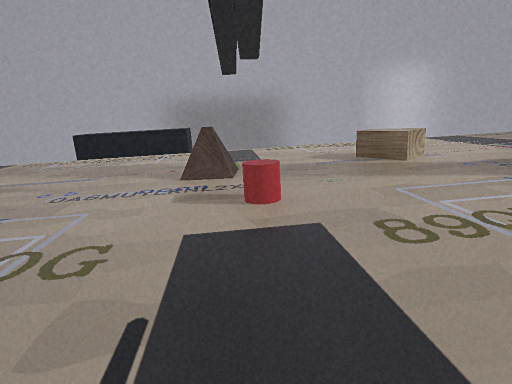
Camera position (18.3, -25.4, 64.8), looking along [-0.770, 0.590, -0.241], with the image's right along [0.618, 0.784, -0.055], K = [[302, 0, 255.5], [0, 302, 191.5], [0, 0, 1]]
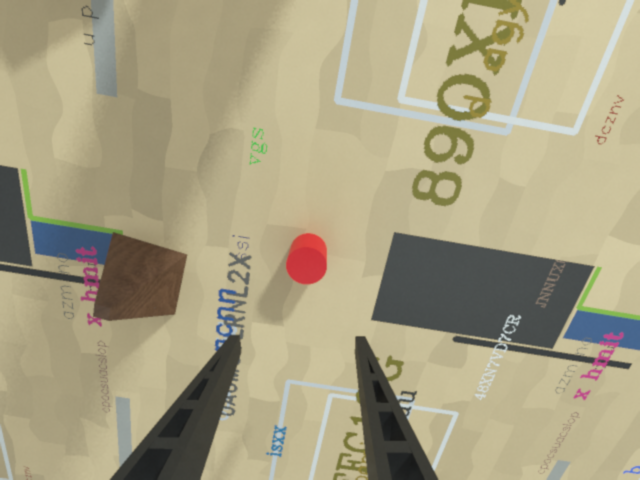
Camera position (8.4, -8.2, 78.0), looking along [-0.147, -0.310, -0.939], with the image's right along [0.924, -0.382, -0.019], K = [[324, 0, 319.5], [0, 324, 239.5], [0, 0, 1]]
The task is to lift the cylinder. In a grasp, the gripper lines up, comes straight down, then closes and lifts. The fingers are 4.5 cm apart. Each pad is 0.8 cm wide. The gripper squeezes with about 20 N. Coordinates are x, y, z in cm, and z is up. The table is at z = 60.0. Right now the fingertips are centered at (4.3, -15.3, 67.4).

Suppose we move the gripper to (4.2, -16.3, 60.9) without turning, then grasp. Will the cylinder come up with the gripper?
No

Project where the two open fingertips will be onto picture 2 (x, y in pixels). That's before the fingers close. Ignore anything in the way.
(274, 285) and (350, 285)
